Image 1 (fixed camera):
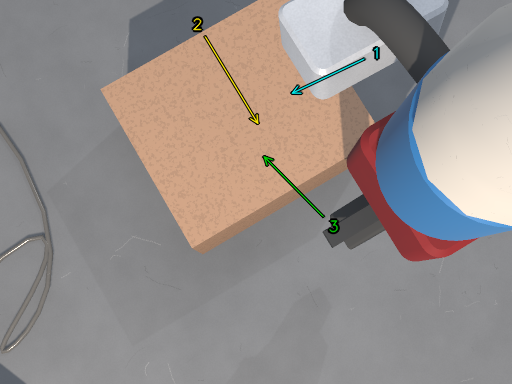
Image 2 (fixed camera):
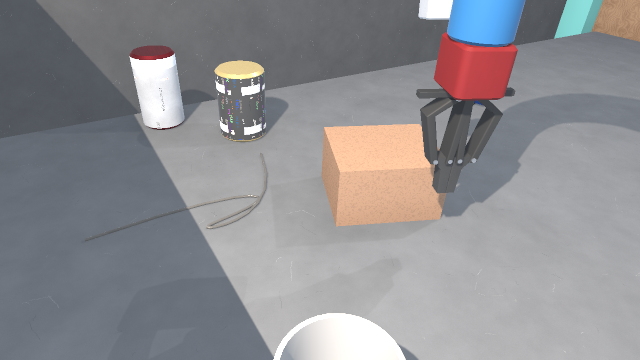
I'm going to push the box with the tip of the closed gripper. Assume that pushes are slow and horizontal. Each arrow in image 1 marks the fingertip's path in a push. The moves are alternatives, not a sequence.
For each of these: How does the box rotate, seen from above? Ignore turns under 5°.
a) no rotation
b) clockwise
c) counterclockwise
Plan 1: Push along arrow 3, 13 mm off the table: a
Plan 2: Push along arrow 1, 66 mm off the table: a
